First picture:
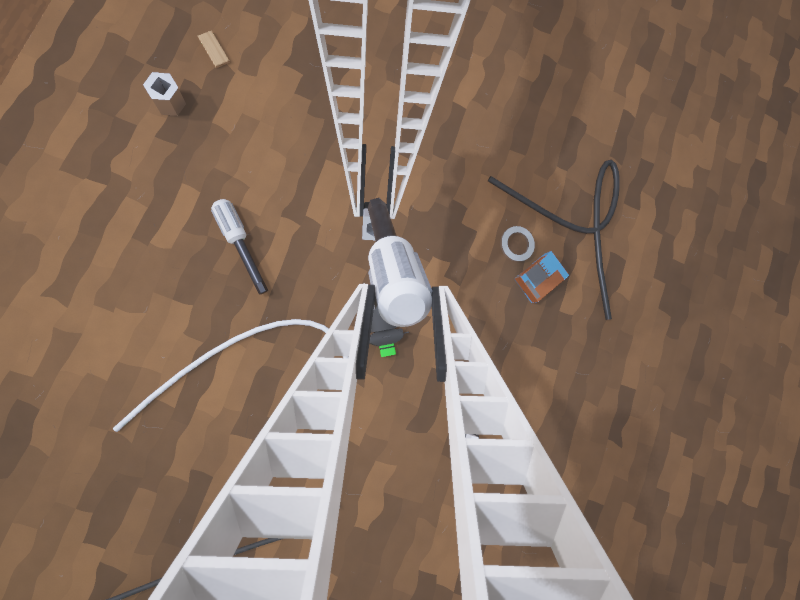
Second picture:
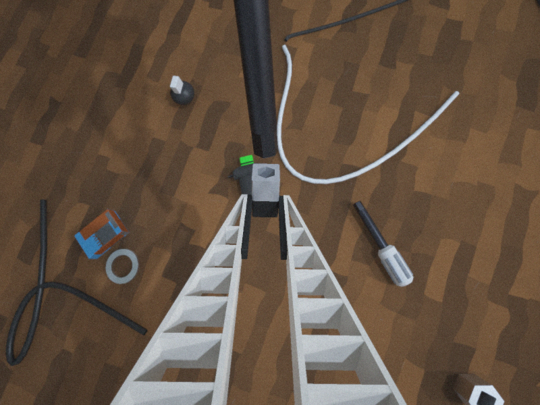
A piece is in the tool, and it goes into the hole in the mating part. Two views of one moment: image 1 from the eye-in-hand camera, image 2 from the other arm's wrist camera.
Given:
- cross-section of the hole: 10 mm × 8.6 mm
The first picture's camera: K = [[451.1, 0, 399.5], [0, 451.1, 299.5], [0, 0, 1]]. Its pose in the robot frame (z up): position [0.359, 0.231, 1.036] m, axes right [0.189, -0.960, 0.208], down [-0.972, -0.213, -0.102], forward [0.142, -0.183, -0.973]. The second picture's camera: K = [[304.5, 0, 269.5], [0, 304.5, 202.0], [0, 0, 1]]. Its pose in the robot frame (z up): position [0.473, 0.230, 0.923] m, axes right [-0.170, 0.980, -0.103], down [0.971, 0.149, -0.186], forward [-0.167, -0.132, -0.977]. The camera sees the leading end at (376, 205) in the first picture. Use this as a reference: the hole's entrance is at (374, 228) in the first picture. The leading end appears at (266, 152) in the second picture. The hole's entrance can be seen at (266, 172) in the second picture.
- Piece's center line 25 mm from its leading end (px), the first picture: (382, 225)
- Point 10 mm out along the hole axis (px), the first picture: (374, 235)
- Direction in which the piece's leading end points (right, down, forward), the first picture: [-0.15, -0.53, 0.83]
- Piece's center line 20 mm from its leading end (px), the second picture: (261, 100)
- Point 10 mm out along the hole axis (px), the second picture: (266, 154)
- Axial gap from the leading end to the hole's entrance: 25 mm
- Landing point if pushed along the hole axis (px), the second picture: (265, 203)
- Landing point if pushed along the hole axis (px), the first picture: (376, 189)
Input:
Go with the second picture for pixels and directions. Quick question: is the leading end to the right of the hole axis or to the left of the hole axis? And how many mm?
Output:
0 mm
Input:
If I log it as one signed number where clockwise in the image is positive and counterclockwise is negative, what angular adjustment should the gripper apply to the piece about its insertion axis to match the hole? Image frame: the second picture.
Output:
-12°
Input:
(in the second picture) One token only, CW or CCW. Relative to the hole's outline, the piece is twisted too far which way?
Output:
CW
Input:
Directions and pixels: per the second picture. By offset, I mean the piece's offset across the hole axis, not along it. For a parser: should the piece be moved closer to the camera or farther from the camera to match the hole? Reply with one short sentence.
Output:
It should be moved farther from the camera.
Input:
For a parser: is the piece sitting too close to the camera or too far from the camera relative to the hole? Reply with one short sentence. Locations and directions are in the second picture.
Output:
It is too close to the camera.
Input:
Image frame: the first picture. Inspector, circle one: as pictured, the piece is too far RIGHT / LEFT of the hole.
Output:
Right
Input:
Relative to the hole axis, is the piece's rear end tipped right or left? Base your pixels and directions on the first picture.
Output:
Right
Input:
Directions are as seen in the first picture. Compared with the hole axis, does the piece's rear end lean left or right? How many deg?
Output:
6 deg right
